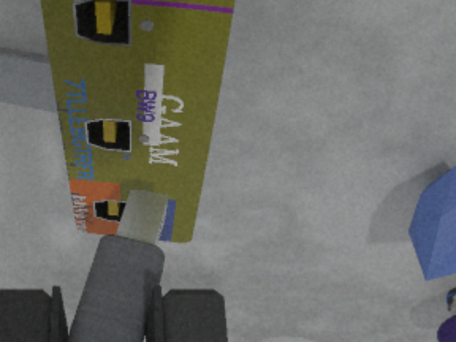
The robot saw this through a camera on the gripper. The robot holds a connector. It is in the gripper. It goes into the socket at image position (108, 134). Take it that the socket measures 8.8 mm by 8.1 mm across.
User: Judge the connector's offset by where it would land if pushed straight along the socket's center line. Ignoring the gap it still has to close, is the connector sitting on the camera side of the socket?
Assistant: No
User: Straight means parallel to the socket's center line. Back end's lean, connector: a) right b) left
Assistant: b
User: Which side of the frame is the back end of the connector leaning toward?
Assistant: Left
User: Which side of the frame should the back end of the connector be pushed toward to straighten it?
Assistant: Right
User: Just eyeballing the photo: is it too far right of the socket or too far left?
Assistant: It's too far right.
